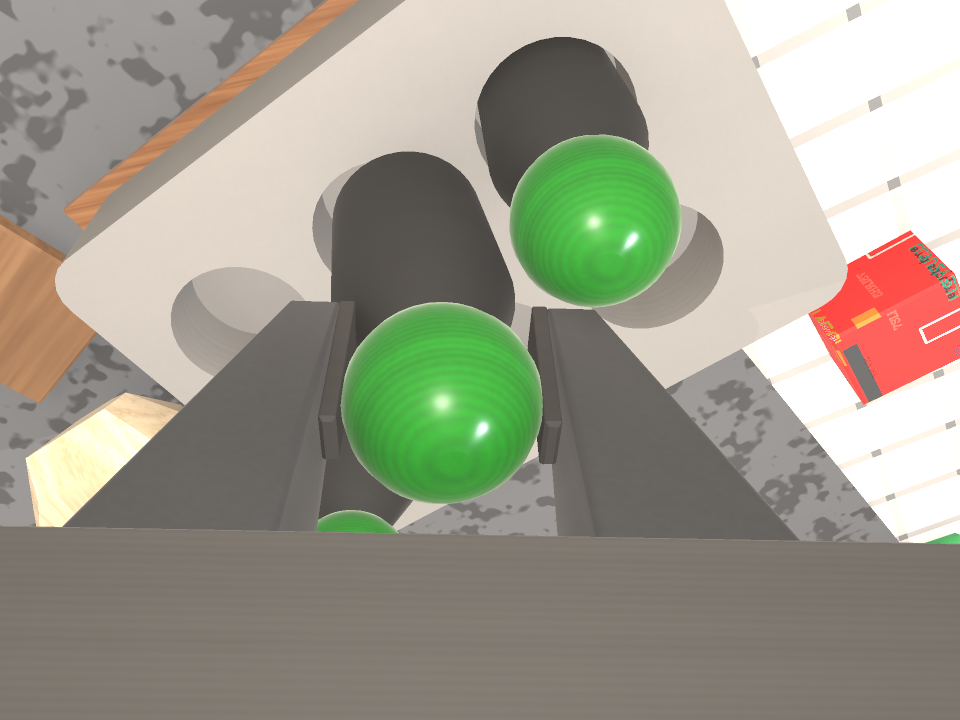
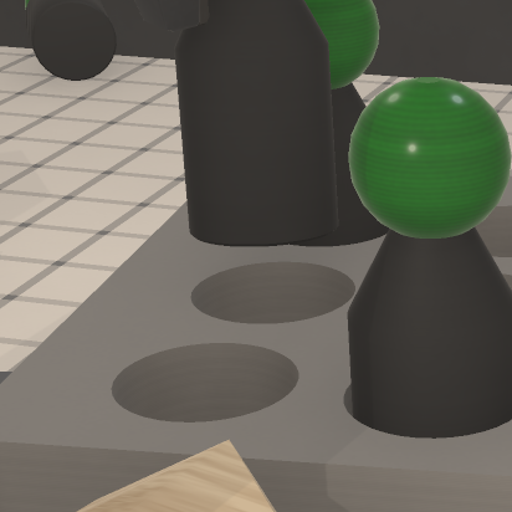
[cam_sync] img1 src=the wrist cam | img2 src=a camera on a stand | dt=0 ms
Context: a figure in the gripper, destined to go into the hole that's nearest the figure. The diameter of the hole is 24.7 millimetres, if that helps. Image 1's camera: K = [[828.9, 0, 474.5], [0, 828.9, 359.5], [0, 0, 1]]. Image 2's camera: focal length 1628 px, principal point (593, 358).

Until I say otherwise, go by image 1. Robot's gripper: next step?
Swing the figure's back end 4° to the left and 6° further from the camera, pivoting on its leading end. Shift the figure 2.8 mm to the left and 5.6 mm further from the camera. Then guide it straight in.
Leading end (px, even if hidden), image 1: (408, 224)
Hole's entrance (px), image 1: (389, 232)
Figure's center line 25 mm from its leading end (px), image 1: (422, 297)
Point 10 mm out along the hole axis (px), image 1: (387, 263)
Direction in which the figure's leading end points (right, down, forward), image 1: [-0.14, -0.51, 0.85]
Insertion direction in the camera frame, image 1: [-0.06, -0.59, 0.80]
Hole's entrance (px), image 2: (273, 291)
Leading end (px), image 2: (264, 230)
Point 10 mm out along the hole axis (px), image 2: (269, 229)
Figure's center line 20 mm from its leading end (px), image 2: (255, 100)
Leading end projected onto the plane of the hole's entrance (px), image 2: (268, 276)
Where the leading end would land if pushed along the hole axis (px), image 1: (408, 201)
